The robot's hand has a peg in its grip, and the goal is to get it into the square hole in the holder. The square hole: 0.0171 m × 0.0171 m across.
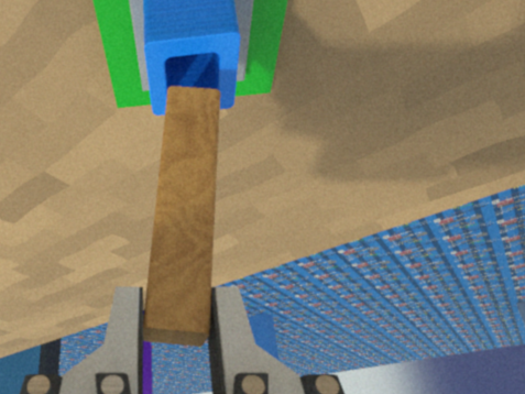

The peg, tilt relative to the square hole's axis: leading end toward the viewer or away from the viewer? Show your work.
If it were straight, the peg would be seen about 44° from end-on
It's seen about 47° from end-on
Its rear end leans 47 - 44 = 3° away from the viewer, so its leading end points toward the viewer
Final answer: toward
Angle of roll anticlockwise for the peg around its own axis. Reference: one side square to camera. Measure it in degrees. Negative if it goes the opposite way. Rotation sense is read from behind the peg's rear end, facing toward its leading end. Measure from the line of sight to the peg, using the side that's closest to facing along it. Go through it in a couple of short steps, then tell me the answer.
Across its leading end, its midline runs from (166, 105) to (217, 109)
Square to the camera, that would run from (166, 106) to (217, 108)
So it's rolled about 2° clockwise
Final answer: -2
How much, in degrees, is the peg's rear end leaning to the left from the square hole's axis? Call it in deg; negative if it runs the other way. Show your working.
Leading end at (192, 107)
50 mm back along its center line: (180, 252)
If it were straight, that would be at (203, 247)
The difference has a component of 23.5 px to the left
At about 3.76 px/mm, that's 23.5 / 3.76 = 6.2 mm
Its rear end leans asin(6.2 / 50) = 7° that way, so its leading end points to the right
Final answer: +7
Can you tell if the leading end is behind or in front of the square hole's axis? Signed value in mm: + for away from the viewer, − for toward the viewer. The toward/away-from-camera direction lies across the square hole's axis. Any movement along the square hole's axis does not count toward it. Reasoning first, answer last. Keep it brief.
Leading end at (192, 107), square hole at (192, 79)
Gap along the axis ≈ 11.4 mm
Pushed straight in, it lands at (189, 81)
Its miss has a component of 1.9 px away from the viewer
Scale that way ≈ 2.58 px/mm
Offset = 1.9 / 2.58 = 0.7 mm
Final answer: +0.7
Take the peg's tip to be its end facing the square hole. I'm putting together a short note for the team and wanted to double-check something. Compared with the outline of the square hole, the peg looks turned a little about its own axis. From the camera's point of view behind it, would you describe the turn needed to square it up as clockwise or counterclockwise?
Counterclockwise
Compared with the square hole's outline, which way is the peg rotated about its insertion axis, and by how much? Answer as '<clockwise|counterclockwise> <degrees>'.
clockwise 6
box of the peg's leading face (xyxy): [165, 85, 221, 126]
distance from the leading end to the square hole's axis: 1.1 mm
